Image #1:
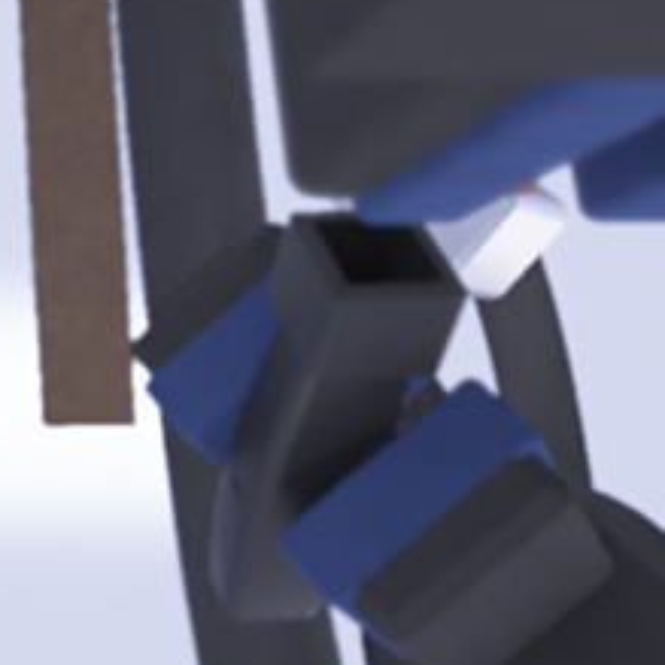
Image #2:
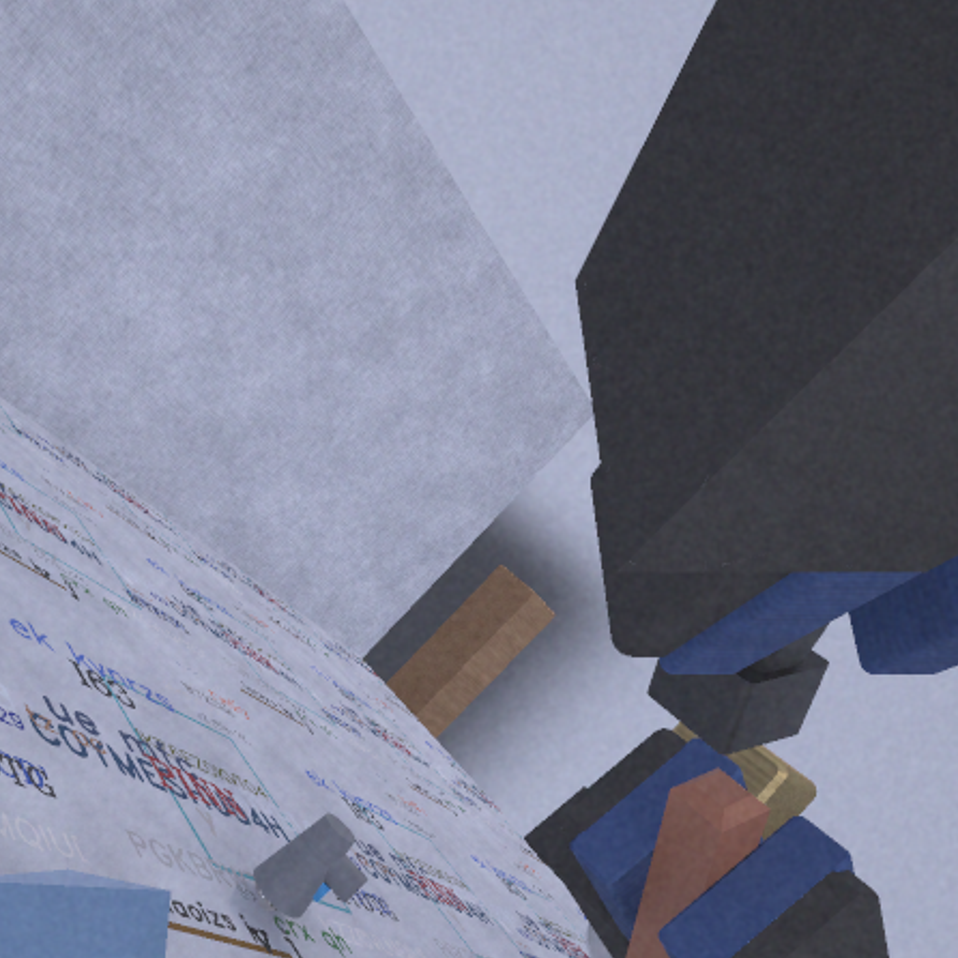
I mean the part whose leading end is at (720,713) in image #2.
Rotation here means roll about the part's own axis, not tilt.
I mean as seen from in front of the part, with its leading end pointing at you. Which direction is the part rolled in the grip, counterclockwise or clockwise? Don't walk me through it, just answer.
clockwise

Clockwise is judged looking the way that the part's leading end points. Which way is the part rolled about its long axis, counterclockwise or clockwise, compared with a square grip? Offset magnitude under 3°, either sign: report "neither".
counterclockwise

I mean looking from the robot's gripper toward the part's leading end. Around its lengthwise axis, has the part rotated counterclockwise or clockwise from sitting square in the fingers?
counterclockwise

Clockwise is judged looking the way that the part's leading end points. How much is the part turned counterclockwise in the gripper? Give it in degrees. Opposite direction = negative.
23

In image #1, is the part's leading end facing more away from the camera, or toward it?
toward
